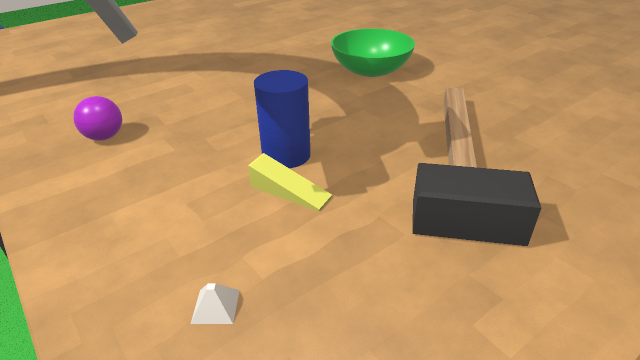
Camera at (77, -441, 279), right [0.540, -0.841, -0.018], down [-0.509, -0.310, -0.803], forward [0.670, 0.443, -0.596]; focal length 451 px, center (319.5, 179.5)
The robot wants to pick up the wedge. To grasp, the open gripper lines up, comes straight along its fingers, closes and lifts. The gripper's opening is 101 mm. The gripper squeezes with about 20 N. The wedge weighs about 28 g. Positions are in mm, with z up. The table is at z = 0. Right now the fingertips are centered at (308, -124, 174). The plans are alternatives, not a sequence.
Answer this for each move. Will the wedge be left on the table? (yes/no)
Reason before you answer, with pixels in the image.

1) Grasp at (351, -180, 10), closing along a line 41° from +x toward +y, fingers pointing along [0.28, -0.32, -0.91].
Open fingertips: (253, 149) and (256, 207)
Their height above the table: 10 mm
Way in: clear.
The fingers overlap it by 17 mm from their tips.
They meet a corner or a slope.
That's too steep for friction to hold.
Answer: yes

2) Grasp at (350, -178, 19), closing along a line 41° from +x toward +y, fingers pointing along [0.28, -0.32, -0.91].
Open fingertips: (250, 142) and (252, 200)
Their height above the table: 19 mm
Way in: clear.
The fingers overlap it by 8 mm from their tips.
They meet a corner or a slope.
That's too steep for friction to hold.
Answer: yes
